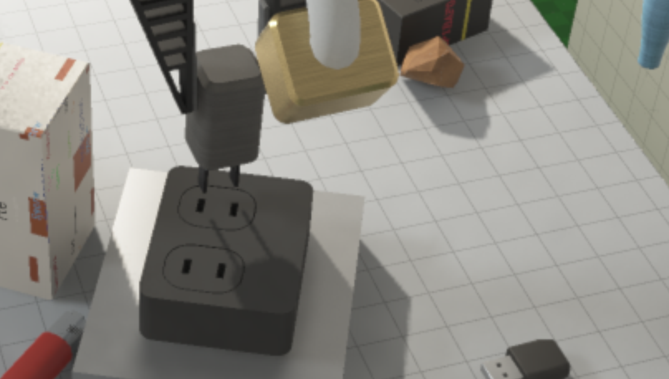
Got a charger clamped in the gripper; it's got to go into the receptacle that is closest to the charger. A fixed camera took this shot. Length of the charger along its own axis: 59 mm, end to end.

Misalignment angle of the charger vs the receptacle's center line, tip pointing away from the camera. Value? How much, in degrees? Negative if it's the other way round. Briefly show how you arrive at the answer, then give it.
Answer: If it were straight, the charger would be seen about 47° from end-on
It's seen about 48° from end-on
Its upper end leans 48 - 47 = 1° away from the camera, so its tip points towards the camera
So: -1

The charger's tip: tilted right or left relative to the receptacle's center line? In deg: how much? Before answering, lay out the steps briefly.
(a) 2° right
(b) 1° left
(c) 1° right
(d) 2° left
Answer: Tip at (218, 185)
50 mm back along its center line: (226, 82)
If it were straight, that would be at (221, 82)
The difference has a component of 5.0 px right
At about 2.79 px/mm, that's 5.0 / 2.79 = 1.8 mm
Its upper end leans asin(1.8 / 50) = 2° that way, so its tip points left
So: d

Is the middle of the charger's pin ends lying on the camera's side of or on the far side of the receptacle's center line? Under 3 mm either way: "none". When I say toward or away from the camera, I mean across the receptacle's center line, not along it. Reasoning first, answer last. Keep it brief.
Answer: Tip at (218, 185), receptacle at (217, 207)
Gap along the axis ≈ 6.9 mm
Pushed straight in, it lands at (217, 198)
Its miss has a component of 8.7 px away from the camera
Scale that way ≈ 1.8 px/mm
Offset = 8.7 / 1.8 = 4.8 mm
So: far side

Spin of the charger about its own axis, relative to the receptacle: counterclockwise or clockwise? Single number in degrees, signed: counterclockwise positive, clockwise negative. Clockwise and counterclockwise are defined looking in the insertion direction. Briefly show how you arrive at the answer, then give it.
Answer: Across its tip, its midline runs from (200, 188) to (235, 182)
Matched to the receptacle, that would run from (199, 182) to (236, 188)
So it's rolled about 28° counterclockwise
So: 28

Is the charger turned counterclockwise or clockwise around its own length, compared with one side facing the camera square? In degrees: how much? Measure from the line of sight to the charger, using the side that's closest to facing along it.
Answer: counterclockwise, 23°
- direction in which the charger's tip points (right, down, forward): [-0.07, 0.73, 0.68]
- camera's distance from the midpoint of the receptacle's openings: 61.7 cm
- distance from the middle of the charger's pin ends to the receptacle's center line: 4.8 mm
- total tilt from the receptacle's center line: 2°
